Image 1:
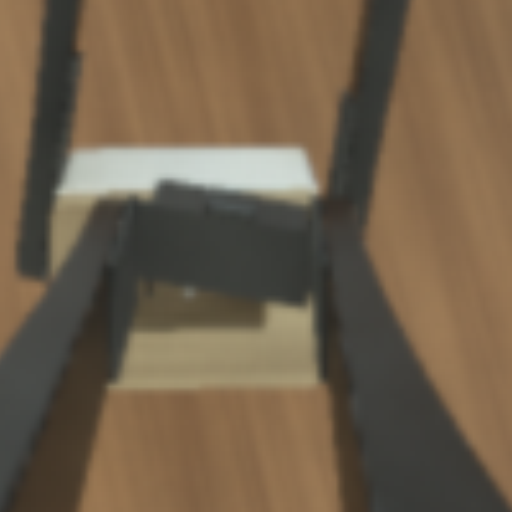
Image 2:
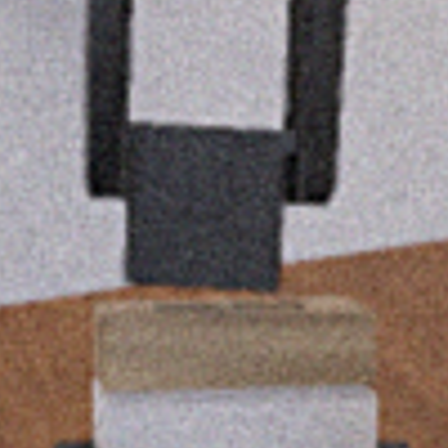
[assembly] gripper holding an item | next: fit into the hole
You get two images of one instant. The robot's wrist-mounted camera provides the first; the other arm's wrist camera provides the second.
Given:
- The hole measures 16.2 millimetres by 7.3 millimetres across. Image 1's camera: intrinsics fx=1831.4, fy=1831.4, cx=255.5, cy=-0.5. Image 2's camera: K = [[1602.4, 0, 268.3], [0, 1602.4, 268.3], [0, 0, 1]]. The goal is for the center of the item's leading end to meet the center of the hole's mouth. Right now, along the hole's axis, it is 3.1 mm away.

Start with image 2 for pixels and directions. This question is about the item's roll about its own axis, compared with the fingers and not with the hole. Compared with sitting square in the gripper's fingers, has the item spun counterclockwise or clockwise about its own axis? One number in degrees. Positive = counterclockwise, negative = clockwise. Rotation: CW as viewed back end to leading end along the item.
-10.5
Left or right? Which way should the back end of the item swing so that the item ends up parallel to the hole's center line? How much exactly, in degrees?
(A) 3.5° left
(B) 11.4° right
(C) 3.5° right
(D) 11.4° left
A
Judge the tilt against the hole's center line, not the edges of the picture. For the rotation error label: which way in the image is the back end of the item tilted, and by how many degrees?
Right, 3.5°
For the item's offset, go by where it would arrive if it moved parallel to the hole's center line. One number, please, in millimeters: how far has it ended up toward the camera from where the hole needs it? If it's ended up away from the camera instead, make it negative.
+9.1 mm
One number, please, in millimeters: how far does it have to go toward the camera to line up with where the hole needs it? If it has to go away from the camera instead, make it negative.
-9.1 mm
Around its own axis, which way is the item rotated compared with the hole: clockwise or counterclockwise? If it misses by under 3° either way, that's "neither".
clockwise
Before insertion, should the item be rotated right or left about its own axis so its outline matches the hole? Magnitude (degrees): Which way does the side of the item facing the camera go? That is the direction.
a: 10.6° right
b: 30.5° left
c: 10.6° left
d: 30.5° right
a
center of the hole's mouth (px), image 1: [189, 297]
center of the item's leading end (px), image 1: [227, 222]
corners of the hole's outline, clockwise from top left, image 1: [111, 264], [267, 262], [267, 329], [112, 332]
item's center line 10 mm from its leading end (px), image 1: [224, 242]
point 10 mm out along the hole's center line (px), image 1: [190, 326]
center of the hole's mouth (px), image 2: [229, 306]
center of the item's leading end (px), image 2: [202, 285]
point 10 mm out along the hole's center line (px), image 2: [228, 213]
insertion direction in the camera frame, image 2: [0.01, 1.00, 0.07]
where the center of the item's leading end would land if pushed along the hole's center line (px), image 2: [203, 315]
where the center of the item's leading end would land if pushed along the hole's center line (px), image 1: [226, 215]
